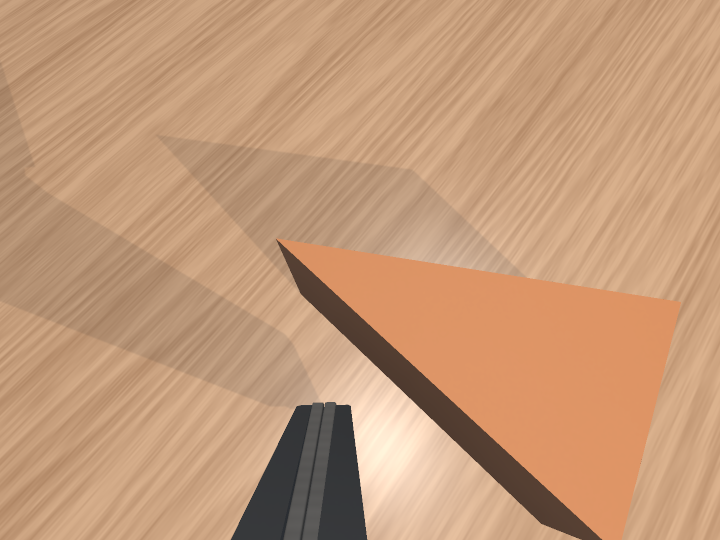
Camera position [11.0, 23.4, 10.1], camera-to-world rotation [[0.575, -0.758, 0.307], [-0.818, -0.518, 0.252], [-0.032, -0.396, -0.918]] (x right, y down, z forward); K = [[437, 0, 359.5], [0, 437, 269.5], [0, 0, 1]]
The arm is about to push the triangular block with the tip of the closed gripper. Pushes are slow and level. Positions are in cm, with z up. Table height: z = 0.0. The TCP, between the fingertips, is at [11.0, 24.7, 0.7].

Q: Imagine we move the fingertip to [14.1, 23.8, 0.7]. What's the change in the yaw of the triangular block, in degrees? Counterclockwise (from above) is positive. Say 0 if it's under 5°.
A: -34

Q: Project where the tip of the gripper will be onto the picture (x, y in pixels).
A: [440, 322]

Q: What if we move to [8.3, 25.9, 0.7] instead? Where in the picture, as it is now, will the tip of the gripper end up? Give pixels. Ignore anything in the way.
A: [192, 502]

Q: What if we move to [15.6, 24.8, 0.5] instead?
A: [435, 252]

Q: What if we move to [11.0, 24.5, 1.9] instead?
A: [327, 421]

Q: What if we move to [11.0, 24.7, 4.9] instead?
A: [288, 391]
